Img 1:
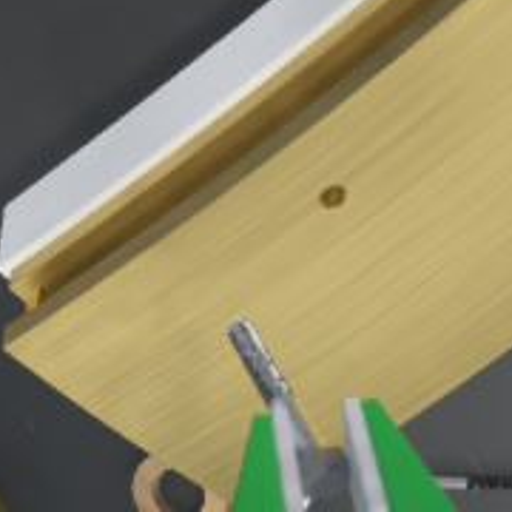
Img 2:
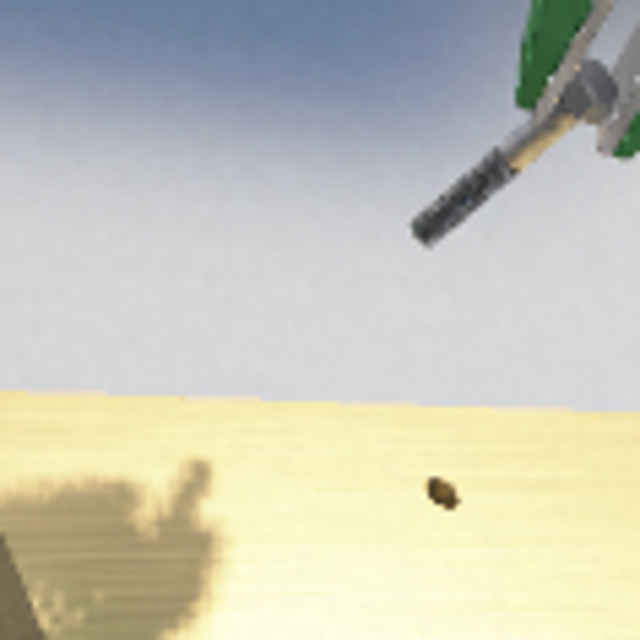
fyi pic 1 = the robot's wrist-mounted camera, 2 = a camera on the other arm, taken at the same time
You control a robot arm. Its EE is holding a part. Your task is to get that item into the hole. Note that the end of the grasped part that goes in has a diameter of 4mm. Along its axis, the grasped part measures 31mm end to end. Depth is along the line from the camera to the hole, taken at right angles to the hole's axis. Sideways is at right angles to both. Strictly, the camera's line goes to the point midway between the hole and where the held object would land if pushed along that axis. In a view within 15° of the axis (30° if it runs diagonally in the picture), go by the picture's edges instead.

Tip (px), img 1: (239, 328)
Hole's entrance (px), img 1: (333, 198)
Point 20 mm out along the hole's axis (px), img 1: (364, 264)
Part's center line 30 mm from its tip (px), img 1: (327, 480)
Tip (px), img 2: (422, 233)
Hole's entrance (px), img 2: (442, 493)
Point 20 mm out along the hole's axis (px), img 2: (522, 394)
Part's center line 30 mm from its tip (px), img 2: (596, 83)
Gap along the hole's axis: 32.1 mm
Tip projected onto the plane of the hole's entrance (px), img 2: (299, 407)
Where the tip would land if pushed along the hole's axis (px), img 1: (211, 209)
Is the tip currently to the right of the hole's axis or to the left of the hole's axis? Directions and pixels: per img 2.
Left
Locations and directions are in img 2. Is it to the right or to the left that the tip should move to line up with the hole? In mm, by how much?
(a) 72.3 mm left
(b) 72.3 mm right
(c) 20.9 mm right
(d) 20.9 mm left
c
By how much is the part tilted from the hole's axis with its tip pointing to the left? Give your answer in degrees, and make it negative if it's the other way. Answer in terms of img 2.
+11
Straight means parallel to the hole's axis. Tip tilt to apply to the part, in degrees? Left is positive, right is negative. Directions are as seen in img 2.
-11°
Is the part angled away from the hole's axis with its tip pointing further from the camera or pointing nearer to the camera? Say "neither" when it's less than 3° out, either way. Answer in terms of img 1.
Nearer
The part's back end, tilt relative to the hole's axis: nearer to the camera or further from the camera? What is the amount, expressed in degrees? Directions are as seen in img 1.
Further, 5°
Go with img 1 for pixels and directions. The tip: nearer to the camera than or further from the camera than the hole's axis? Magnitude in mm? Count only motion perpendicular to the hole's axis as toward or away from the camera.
Nearer, 6.2 mm
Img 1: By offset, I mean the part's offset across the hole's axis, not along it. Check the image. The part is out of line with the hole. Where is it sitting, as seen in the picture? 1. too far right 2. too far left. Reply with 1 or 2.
2
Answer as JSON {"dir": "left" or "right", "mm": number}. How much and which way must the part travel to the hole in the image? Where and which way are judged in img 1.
{"dir": "right", "mm": 20.5}
